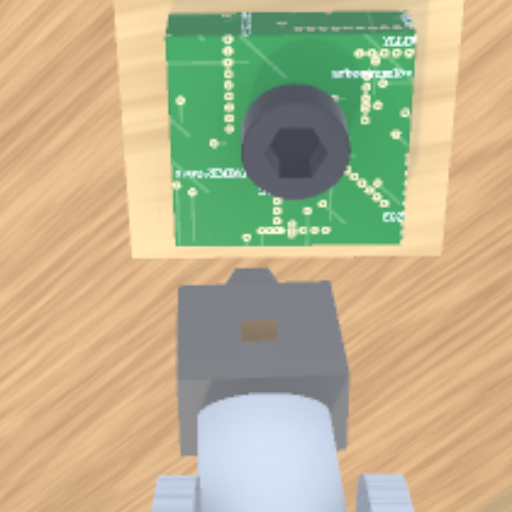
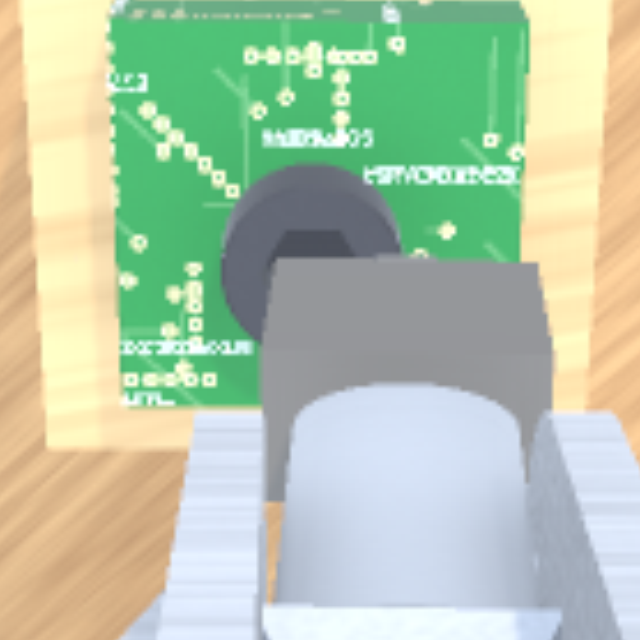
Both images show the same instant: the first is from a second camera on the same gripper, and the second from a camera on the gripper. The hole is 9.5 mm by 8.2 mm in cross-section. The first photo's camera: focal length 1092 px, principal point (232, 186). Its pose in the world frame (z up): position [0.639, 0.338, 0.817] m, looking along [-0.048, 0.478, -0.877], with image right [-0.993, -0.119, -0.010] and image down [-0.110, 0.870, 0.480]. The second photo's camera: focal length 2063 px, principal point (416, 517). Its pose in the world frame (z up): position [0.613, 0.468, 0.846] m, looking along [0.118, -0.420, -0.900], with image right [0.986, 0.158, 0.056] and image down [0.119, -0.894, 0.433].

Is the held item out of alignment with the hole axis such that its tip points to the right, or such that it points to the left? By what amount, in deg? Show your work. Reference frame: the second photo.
Tip at (405, 300)
50 mm back along its center line: (407, 619)
If it were straight, that would be at (452, 617)
The difference has a component of 45.0 px to the left
At about 18.74 px/mm, that's 45.0 / 18.74 = 2.4 mm
Its tail end leans asin(2.4 / 50) = 3° that way, so its tip points to the right
Final answer: right, 3°

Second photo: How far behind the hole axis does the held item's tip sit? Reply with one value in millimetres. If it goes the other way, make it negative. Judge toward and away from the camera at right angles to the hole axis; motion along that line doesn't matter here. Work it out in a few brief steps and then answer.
The second photo: tip at (405, 300), hole at (312, 275)
The first photo: tip at (251, 291), hole at (295, 153)
Let g be the gap along the axis, d the offset away from the second photo's camera, and s the offset to the right in the second photo
s ≈ 7.3 mm
In the second photo it looks 2.1 mm out along the axis: 0.33 g + 0.94 d - 0.06 s = 2.1
In the first photo it looks 17.2 mm out along the axis: 0.46 g - 0.89 d = 17.2
Solving: g = 25.4 mm, d = -6.2 mm
Final answer: -6.2

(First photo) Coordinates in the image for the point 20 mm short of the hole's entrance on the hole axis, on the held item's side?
(302, 223)

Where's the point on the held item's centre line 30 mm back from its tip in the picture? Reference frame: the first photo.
(266, 451)

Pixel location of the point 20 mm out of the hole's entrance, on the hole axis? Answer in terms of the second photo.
(315, 358)

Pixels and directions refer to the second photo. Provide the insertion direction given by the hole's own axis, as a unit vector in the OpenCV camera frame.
[-0.06, -0.43, 0.90]

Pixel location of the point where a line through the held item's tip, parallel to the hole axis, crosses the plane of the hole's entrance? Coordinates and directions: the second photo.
(390, 200)

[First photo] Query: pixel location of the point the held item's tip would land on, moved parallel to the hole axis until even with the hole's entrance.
(250, 194)
